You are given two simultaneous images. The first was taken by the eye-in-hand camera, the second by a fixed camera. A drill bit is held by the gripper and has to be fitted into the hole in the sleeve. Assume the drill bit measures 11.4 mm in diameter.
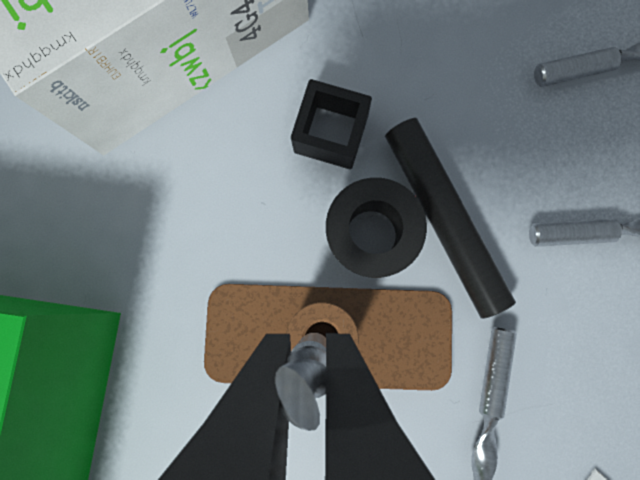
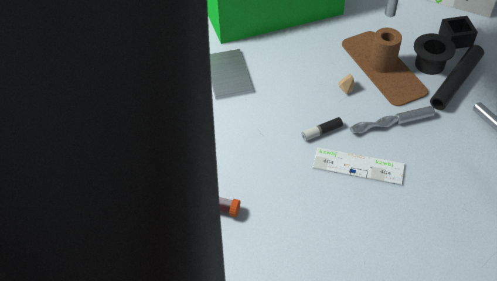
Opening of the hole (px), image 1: (322, 339)
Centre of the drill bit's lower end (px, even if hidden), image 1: (313, 349)
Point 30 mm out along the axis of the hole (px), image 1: (320, 345)
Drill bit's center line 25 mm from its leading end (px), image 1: (311, 357)
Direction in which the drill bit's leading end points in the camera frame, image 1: [0.00, 0.12, 0.99]
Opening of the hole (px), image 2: (388, 36)
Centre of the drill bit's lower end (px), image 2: (389, 14)
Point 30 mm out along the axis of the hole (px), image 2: (392, 14)
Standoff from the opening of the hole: 29 mm
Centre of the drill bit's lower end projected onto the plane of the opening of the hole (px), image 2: (385, 35)
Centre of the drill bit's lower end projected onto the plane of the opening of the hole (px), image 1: (316, 343)
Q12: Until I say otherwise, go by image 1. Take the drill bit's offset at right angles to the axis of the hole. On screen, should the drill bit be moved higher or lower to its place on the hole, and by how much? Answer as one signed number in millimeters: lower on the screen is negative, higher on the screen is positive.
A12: +2 mm
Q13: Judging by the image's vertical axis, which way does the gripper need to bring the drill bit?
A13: Up
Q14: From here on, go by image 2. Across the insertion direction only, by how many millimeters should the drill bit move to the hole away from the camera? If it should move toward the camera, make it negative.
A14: -1 mm
